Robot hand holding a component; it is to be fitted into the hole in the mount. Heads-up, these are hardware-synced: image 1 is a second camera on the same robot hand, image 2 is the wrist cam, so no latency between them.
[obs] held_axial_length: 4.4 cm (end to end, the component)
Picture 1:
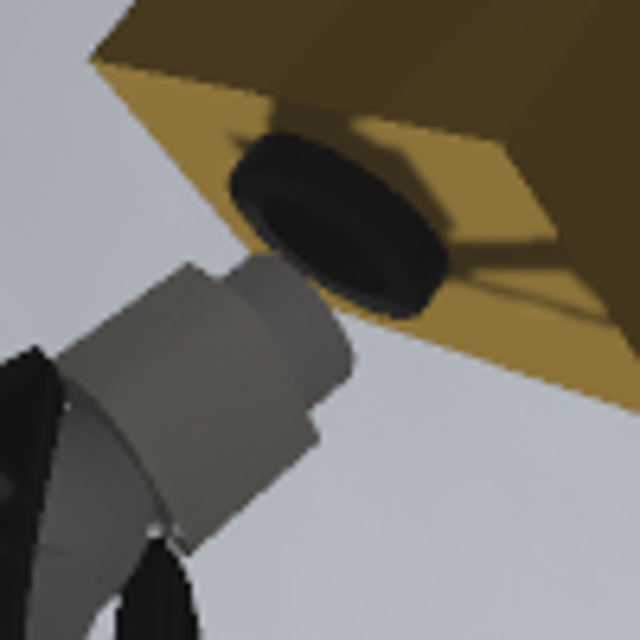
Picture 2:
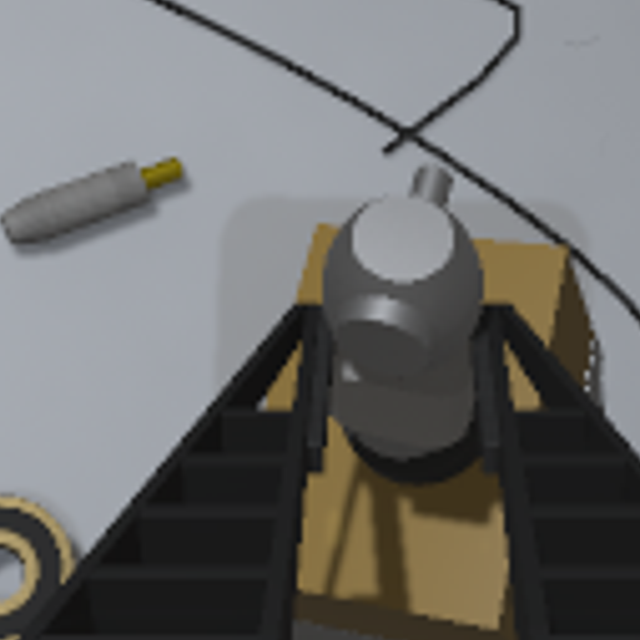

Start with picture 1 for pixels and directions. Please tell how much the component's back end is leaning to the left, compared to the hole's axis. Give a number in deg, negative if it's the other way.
15
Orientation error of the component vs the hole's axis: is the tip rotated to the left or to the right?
right
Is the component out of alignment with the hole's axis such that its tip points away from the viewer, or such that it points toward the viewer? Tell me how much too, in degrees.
3° away
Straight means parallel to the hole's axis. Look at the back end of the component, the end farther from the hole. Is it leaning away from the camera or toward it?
Toward it
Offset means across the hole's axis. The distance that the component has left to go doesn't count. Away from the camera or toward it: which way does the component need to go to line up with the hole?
away
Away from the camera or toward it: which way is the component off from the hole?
toward
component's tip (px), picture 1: (303, 313)
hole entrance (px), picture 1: (322, 247)
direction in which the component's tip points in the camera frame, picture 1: [0.76, -0.56, 0.33]
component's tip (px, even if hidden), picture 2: (401, 410)
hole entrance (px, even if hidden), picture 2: (414, 396)
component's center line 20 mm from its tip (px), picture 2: (402, 340)
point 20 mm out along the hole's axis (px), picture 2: (377, 344)
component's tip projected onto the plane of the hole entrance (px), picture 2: (415, 428)
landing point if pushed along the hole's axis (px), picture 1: (349, 249)
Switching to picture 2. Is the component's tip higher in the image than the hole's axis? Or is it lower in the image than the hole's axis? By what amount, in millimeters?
4.8 mm lower
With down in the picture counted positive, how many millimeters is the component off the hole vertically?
4.8 mm
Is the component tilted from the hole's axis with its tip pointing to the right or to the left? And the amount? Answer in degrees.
15° left
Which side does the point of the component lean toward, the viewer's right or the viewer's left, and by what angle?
The viewer's left, 15°
